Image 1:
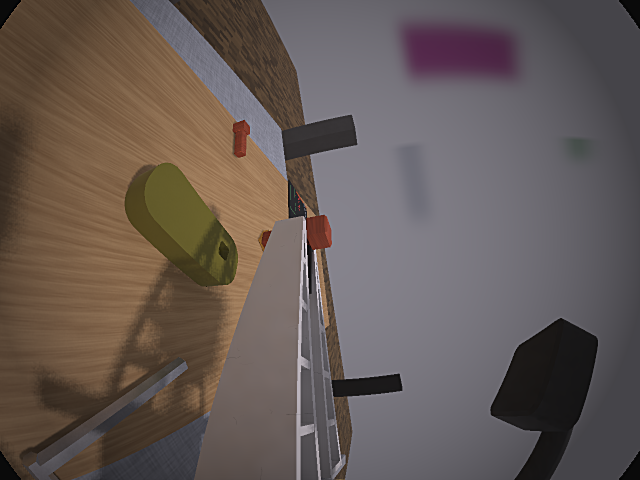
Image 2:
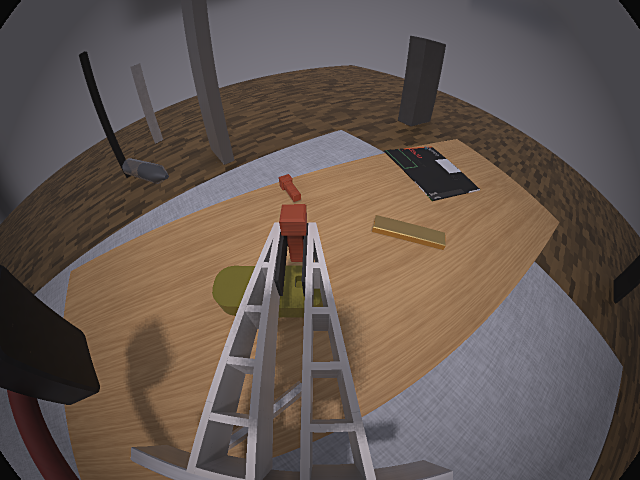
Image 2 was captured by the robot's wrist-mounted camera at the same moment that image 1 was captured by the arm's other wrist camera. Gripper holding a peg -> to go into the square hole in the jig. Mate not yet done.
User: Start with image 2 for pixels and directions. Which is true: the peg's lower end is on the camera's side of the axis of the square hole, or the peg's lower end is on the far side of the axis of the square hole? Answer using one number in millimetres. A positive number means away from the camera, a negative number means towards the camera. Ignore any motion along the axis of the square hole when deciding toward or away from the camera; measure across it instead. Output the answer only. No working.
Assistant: 1
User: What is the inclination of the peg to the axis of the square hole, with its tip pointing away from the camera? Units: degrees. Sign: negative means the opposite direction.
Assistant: 0
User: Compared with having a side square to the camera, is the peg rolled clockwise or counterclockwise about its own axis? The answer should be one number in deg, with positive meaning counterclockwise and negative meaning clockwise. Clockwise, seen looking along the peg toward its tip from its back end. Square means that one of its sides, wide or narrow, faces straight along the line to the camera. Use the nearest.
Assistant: -9
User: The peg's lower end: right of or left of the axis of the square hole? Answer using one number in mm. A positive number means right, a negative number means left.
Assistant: 0
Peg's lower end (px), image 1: (265, 241)
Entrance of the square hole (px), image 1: (224, 250)
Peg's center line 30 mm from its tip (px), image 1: (322, 231)
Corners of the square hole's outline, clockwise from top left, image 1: (221, 239), (229, 248), (226, 261), (217, 252)
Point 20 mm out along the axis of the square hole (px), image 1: (255, 245)
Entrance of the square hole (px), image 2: (302, 281)
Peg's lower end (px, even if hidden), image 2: (298, 256)
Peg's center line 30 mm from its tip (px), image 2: (293, 216)
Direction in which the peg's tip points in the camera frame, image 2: [0.00, 0.64, 0.77]
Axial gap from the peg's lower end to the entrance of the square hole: 26 mm
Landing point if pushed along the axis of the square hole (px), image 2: (301, 280)
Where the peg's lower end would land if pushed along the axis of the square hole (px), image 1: (223, 249)
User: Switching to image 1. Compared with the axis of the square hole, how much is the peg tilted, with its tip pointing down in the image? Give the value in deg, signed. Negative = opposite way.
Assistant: 0
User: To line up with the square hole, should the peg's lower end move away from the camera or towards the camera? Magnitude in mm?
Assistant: 0 mm
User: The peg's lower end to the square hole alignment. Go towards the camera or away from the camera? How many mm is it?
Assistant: 0 mm
